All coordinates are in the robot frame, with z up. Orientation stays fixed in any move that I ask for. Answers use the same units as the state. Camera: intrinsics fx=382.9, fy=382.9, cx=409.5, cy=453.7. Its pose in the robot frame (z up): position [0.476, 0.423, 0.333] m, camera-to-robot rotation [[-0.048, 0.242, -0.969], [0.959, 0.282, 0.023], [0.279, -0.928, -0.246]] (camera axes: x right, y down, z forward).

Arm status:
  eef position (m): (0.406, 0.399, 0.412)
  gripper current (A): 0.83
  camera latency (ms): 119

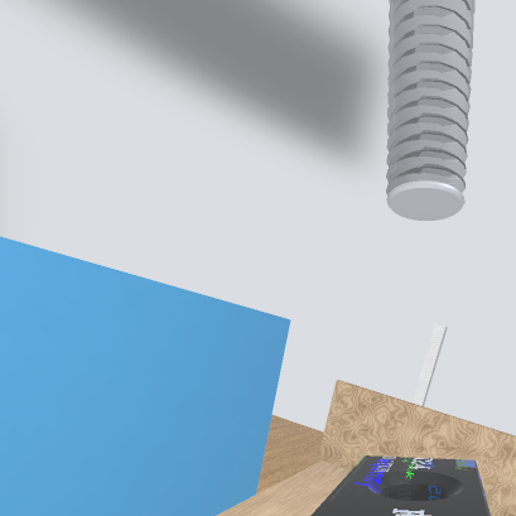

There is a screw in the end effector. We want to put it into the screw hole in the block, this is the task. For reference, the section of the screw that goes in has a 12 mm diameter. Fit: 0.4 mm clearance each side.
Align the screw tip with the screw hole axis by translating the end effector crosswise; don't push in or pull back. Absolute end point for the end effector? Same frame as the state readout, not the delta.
(0.406, 0.398, 0.412)
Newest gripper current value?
0.83 A
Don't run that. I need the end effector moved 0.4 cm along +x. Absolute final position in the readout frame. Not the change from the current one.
(0.410, 0.399, 0.412)
